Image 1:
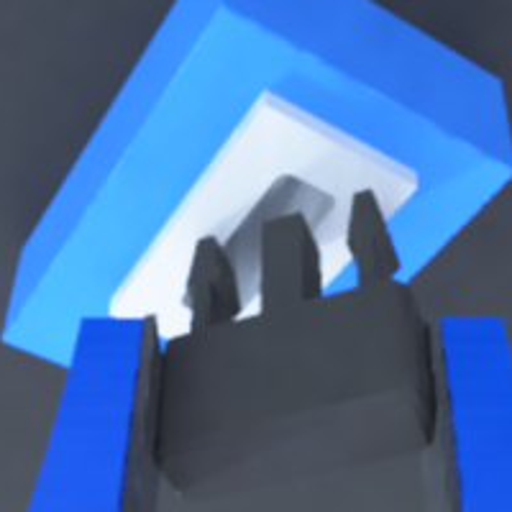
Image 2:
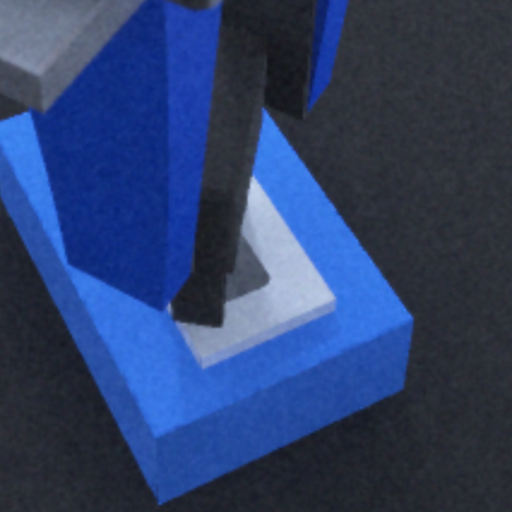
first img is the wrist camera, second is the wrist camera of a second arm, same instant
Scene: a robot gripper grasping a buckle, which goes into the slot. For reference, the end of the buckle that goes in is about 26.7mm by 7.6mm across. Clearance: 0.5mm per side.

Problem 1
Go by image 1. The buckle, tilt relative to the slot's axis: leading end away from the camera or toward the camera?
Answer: Away
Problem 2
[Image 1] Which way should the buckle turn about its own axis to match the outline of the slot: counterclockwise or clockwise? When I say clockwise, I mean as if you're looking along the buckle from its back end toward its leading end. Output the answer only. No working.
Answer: Counterclockwise
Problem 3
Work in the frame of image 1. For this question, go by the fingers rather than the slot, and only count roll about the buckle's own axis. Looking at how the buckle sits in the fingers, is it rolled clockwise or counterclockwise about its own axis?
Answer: Counterclockwise
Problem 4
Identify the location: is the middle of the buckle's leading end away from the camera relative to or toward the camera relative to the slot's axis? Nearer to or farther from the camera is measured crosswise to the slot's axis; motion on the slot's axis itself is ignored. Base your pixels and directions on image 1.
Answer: Toward
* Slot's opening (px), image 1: [254, 254]
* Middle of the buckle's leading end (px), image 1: [292, 235]
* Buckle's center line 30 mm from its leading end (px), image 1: [292, 412]
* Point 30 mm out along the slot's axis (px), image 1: [246, 433]
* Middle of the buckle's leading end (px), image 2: [211, 258]
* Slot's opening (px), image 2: [207, 227]
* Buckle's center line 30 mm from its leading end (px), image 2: [214, 132]
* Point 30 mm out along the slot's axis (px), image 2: [206, 98]
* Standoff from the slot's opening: 0 mm
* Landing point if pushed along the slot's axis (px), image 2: [211, 259]
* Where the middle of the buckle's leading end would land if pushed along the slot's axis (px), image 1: [292, 233]
